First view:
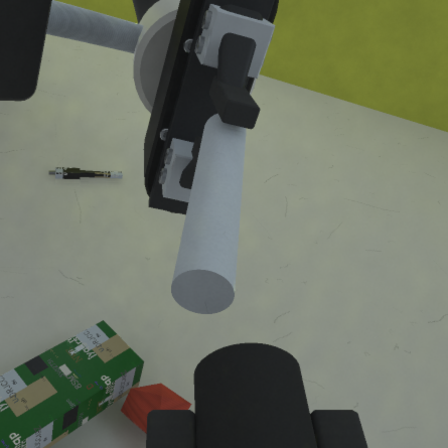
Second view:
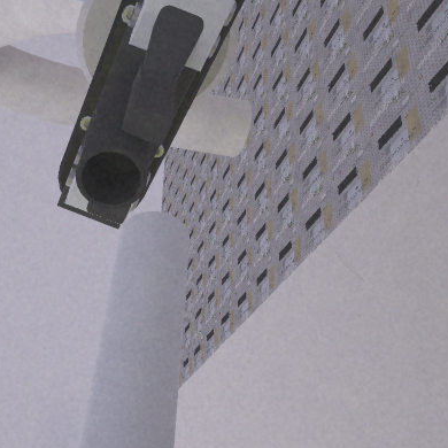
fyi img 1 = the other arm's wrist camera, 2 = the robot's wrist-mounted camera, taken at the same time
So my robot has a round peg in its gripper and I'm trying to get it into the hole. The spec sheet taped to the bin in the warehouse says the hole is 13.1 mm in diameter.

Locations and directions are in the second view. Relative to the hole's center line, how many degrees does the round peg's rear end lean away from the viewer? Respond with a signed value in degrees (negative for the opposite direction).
9
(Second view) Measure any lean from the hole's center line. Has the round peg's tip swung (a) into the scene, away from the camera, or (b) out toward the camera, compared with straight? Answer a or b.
b
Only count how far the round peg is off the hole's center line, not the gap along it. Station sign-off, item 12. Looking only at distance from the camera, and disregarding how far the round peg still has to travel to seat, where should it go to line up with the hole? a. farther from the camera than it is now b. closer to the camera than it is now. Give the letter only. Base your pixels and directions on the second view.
a
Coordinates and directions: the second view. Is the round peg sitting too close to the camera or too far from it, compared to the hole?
Too close
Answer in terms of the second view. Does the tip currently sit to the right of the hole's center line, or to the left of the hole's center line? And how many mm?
Right, 10.6 mm
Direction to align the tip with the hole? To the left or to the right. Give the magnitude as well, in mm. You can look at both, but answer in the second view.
Left, 10.6 mm
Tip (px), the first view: (202, 292)
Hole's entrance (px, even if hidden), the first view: (246, 372)
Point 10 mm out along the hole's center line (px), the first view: (239, 318)
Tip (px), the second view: (154, 237)
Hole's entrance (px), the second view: (110, 179)
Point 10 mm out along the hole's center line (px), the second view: (104, 202)
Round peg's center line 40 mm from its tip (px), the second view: (128, 432)
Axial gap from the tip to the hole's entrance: 23.7 mm
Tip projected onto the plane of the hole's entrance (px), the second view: (161, 175)
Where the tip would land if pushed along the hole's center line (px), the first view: (208, 406)
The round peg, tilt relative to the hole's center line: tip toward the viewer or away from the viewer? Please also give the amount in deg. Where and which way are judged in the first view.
Toward, 3 deg
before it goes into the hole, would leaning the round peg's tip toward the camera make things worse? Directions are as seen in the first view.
yes
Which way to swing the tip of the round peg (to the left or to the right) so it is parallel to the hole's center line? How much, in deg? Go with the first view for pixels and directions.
Right, 8 deg
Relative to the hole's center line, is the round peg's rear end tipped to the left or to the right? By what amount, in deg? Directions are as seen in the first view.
Right, 8 deg
